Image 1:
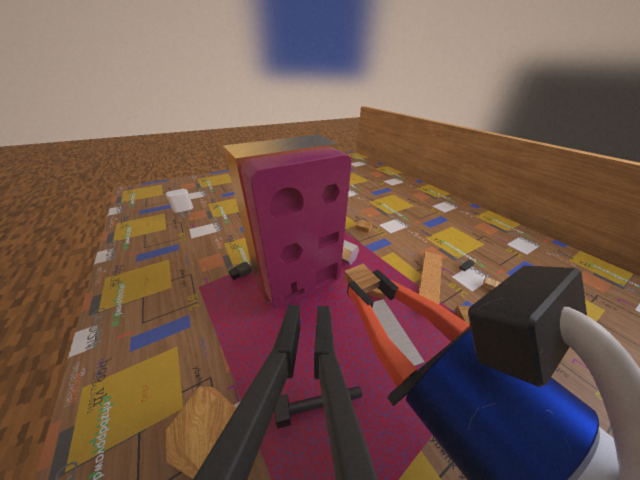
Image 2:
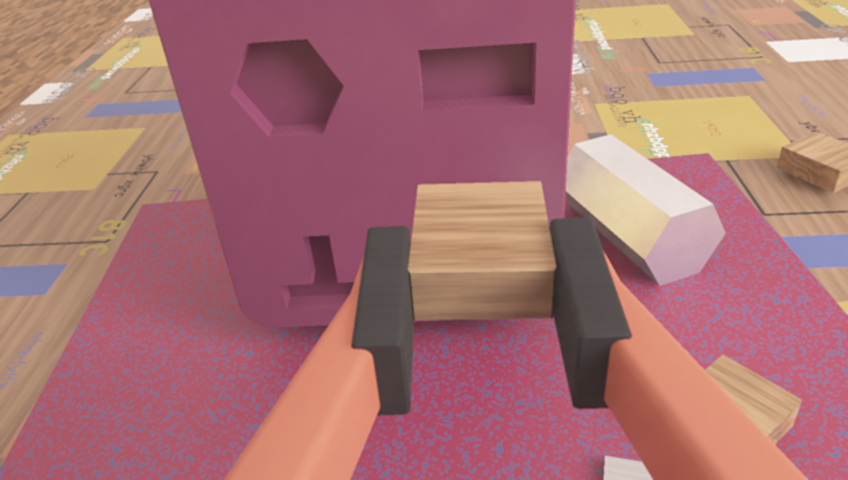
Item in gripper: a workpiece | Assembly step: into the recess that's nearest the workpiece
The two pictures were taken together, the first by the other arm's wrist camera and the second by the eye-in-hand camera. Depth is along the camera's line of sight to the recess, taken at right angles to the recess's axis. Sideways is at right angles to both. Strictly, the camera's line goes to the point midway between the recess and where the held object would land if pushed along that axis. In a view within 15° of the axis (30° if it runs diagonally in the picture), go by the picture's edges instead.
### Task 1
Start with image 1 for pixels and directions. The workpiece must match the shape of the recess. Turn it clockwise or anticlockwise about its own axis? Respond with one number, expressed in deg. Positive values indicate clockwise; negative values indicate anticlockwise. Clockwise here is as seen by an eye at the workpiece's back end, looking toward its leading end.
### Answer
0
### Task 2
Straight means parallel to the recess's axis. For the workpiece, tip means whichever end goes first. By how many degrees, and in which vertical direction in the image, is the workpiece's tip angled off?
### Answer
2° up
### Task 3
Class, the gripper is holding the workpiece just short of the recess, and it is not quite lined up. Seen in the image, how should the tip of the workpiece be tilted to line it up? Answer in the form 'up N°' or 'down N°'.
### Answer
down 2°
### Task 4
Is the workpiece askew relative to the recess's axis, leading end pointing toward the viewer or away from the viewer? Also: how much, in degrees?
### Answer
Away, 2°
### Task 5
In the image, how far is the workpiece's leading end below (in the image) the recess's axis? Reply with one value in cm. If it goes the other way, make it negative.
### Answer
0.54
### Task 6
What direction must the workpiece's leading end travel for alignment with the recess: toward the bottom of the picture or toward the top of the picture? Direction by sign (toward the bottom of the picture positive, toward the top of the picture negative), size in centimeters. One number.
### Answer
-0.54
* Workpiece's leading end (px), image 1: (353, 270)
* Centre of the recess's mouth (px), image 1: (328, 240)
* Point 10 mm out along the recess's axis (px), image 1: (333, 244)
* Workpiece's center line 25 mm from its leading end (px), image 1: (368, 286)
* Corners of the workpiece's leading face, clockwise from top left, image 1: (344, 270), (362, 263), (361, 270), (344, 277)
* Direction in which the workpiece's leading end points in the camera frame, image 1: [-0.50, -0.53, 0.68]
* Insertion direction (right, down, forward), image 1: [-0.53, -0.53, 0.66]
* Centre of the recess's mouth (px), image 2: (477, 78)
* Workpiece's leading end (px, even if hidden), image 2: (479, 205)
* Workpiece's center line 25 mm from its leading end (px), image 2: (481, 284)
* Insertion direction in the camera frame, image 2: [0.01, -0.57, 0.82]
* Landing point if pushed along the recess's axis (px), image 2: (468, 98)
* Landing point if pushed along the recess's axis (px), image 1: (326, 244)
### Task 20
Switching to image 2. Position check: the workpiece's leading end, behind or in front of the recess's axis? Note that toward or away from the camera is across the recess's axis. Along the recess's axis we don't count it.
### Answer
Behind
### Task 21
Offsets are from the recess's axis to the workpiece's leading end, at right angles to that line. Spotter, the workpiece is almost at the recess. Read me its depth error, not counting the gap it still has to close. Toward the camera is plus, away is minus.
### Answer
-5.4 mm
